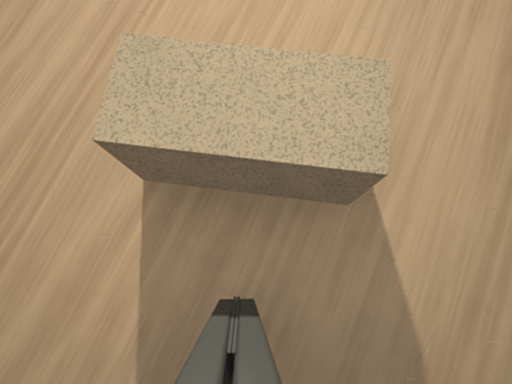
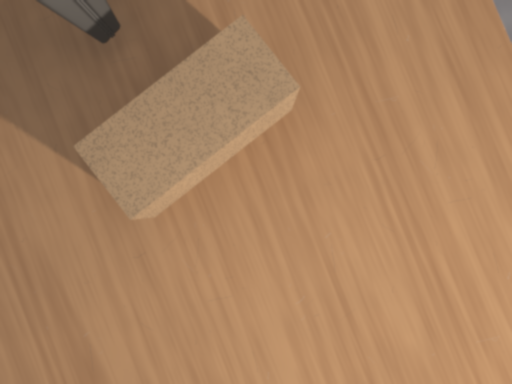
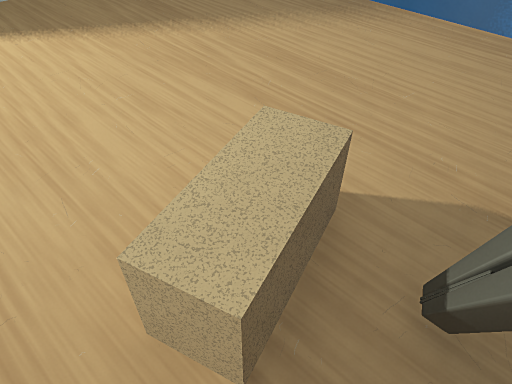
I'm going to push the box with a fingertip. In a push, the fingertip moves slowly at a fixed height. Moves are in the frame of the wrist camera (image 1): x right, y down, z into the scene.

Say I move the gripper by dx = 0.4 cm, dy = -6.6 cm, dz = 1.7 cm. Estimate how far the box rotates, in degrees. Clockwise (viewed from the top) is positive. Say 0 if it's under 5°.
0

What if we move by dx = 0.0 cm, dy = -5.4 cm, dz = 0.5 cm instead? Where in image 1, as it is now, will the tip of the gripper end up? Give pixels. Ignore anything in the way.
[238, 182]
